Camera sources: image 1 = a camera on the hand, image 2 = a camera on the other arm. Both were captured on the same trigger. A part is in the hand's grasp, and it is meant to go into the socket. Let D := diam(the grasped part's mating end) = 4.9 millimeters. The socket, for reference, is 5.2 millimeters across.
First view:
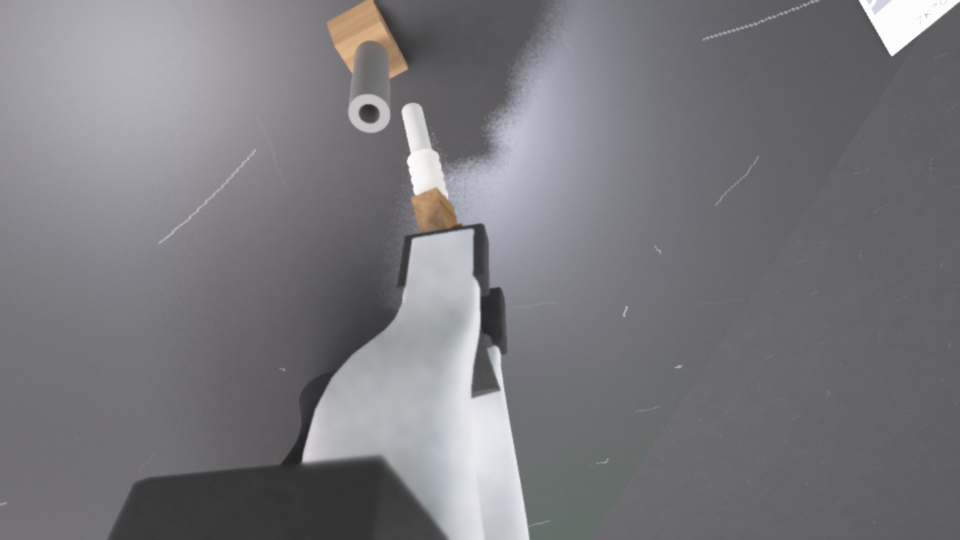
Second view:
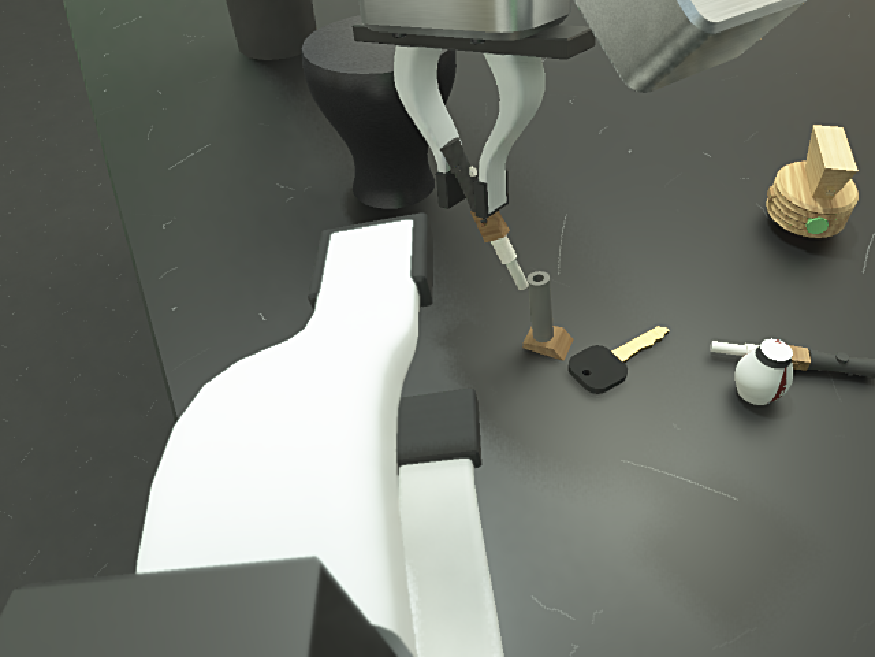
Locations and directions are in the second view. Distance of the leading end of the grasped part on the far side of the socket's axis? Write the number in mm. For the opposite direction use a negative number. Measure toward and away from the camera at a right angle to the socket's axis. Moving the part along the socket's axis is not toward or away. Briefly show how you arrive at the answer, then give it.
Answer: The second view: tip at [523, 287], socket at [538, 278]
The first view: tip at [411, 109], socket at [369, 113]
Let g be the gap along the axis, d the offset away from the second view's camera, and s the offset to the right in the second view
s ≈ -6.7 mm
In the second view it looks -3.3 mm out along the axis: 0.78 g + 0.62 d + 0.01 s = -3.3
In the first view it looks 10.0 mm across the axis (right is positive): -0.52 d - 0.85 s = 10.0
Solving: g = 2.4 mm, d = -8.3 mm
So: -8.3
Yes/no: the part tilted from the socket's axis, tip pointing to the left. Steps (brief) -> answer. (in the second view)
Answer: Tip at [523, 287]
50 mm back along its center line: [472, 187]
If it were straight, that would be at [513, 186]
The difference has a component of 42.2 px to the left
At about 2.54 px/mm, that's 42.2 / 2.54 = 16.6 mm
Its tail end leans asin(16.6 / 50) = 19° that way, so its tip points to the right
So: No
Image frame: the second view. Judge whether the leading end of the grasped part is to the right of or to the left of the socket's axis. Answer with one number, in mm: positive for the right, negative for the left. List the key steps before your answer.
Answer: Tip at [523, 287], socket at [538, 278]
Gap along the axis ≈ 2.3 mm
Pushed straight in, it lands at [524, 291]
Its miss has a component of 15.3 px to the left
Scale that way ≈ 2.27 px/mm
Offset = 15.3 / 2.27 = 6.7 mm
So: -6.7
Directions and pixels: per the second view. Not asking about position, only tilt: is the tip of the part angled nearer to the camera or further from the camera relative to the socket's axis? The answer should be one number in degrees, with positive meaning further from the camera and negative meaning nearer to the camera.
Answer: -13
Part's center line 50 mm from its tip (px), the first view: [455, 298]
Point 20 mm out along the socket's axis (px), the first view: [367, 156]
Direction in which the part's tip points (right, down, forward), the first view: [-0.23, -0.89, 0.39]
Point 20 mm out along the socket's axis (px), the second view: [535, 241]
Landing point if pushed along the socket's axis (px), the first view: [411, 105]
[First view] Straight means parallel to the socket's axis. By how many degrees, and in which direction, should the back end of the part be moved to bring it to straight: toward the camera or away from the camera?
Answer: 22°, toward the camera
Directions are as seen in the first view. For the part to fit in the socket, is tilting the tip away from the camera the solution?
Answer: Yes
